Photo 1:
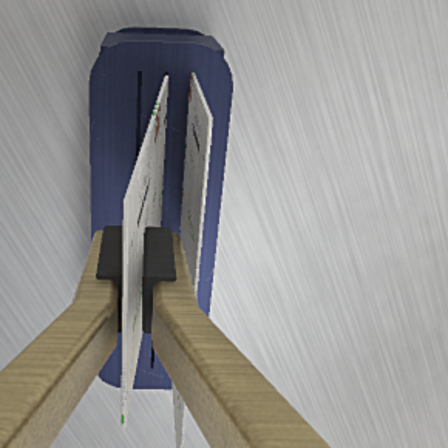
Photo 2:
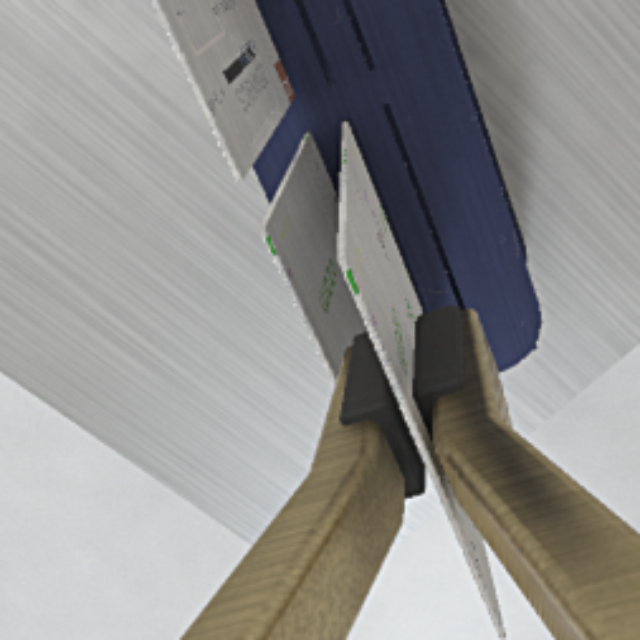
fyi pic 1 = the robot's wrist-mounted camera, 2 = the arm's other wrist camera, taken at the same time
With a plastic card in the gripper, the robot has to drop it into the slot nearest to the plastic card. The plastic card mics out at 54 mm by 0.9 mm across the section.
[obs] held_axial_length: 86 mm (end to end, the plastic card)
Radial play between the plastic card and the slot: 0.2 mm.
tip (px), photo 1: (162,160)
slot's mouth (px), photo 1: (162,157)
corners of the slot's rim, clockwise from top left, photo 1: (164,75), (168,75), (160,229), (156,229)
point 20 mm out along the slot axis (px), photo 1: (164,180)
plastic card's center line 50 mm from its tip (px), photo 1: (145,237)
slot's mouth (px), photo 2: (396,244)
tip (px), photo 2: (395,249)
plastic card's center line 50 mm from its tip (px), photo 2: (411,346)
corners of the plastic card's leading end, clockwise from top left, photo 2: (345,129), (350,127), (440,356), (436,358)
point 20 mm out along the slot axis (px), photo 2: (392,284)
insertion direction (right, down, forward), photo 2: [0.00, -0.47, 0.88]
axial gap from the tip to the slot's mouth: 3 mm
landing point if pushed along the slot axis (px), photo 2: (396,244)
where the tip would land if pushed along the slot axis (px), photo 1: (162,158)
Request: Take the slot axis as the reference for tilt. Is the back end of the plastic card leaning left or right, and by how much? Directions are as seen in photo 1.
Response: Left, 7°
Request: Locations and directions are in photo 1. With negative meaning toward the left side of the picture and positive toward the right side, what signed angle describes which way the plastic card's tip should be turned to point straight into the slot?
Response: -7°
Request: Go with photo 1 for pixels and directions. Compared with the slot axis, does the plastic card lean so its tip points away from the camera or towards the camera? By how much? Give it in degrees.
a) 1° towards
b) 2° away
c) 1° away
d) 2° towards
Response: d
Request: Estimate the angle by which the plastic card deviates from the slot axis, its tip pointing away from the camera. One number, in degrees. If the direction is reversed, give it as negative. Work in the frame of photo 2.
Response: 5
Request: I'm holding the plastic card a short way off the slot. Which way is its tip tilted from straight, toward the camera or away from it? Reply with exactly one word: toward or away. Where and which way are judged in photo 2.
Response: away
